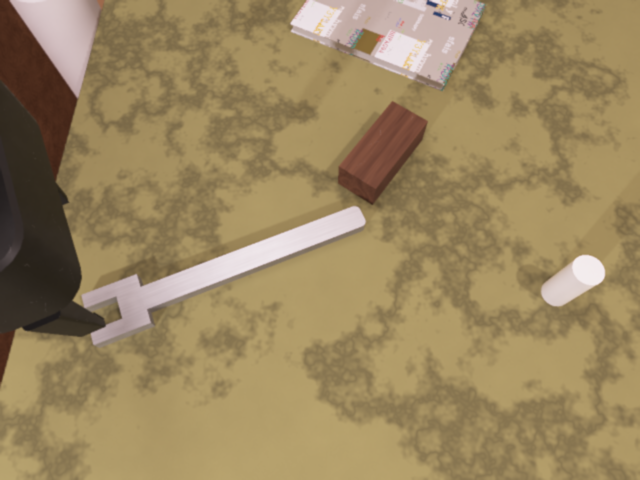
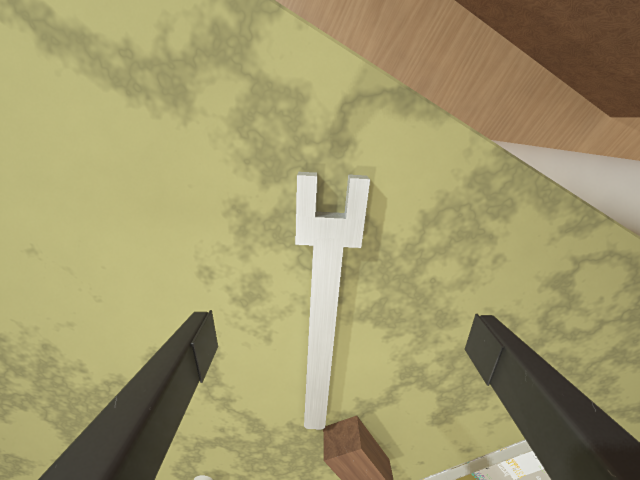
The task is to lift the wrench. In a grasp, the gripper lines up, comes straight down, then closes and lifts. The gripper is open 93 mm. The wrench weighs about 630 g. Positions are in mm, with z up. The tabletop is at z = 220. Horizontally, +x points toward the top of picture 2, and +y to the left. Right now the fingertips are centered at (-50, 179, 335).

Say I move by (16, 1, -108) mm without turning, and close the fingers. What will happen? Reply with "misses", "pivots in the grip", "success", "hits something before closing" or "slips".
pivots in the grip
